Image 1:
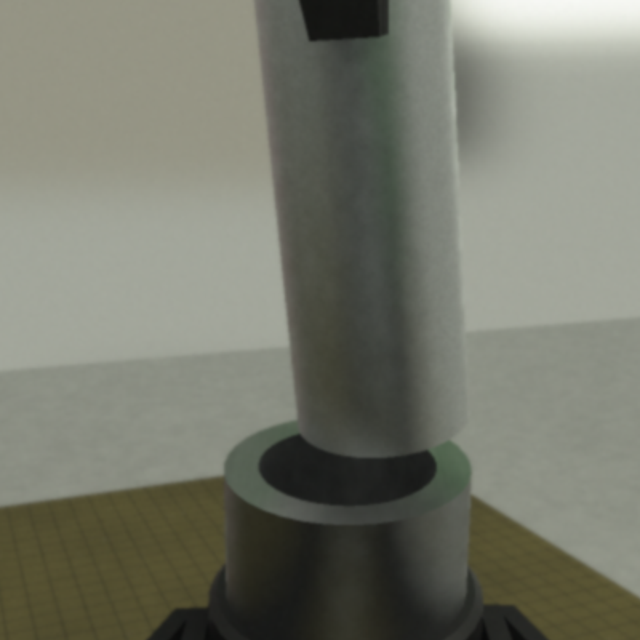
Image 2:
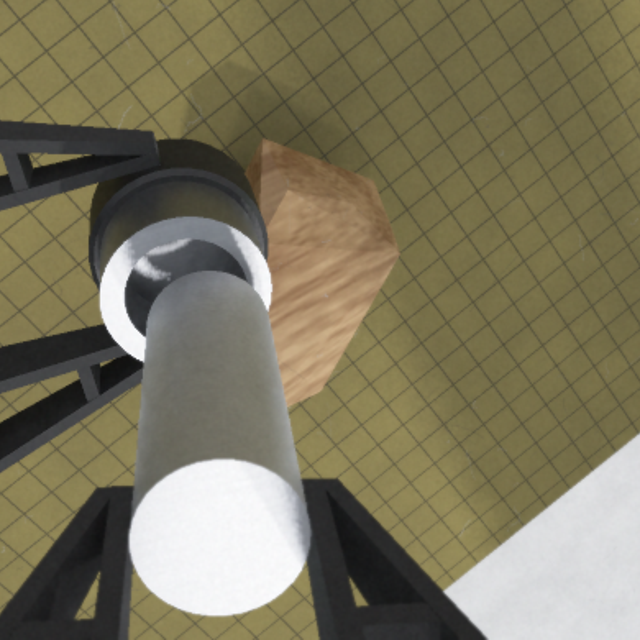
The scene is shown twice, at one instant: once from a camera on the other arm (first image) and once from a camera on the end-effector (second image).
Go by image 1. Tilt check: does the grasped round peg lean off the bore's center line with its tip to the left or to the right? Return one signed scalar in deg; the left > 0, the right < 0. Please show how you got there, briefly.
Tip at (383, 416)
20 mm back along its center line: (365, 182)
If it were straight, that would be at (388, 179)
The difference has a component of 22.6 px to the left
At about 12.78 px/mm, that's 22.6 / 12.78 = 1.8 mm
Its rear end leans asin(1.8 / 20) = 5° that way, so its tip points to the right
So: -5

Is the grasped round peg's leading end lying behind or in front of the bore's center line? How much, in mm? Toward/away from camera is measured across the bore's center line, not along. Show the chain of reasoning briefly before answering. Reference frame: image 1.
Image 1: tip at (383, 416), bore at (347, 463)
Image 2: tip at (208, 327), bore at (186, 295)
Let g be the gap along the axis, d the offset away from image 1's camera, and s the offset to the right in image 1
s ≈ 2.9 mm
In image 1 it looks 3.9 mm out along the axis: 0.9 g + 0.43 d - 0.01 s = 3.9
In image 2 it looks 1.9 mm across the axis (right is positive): 1.0 d + 0.06 s = 1.9
Solving: g = 3.5 mm, d = 1.7 mm
So: behind, 1.7 mm

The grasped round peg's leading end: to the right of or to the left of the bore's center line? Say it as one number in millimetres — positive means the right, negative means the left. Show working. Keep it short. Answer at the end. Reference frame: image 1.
Tip at (383, 416), bore at (347, 463)
Gap along the axis ≈ 3.5 mm
Pushed straight in, it lands at (382, 454)
Its miss has a component of 34.4 px to the right
Scale that way ≈ 11.92 px/mm
Offset = 34.4 / 11.92 = 2.9 mm
So: 2.9

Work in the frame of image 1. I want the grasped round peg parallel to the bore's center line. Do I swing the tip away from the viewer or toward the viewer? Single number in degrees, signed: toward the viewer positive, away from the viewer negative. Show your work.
If it were straight, the grasped round peg would be seen about 67° from end-on
It's seen about 64° from end-on
Its rear end leans 67 - 64 = 3° toward the viewer, so its tip points away from the viewer
So: 3
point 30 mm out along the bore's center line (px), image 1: (352, 96)
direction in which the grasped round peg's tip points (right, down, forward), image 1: [0.07, 0.95, 0.29]
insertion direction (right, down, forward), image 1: [-0.02, 0.97, 0.24]
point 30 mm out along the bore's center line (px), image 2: (212, 455)
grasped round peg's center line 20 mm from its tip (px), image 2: (213, 419)
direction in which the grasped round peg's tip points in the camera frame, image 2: [-0.06, -0.27, 0.96]
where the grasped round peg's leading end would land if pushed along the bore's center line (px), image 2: (205, 313)
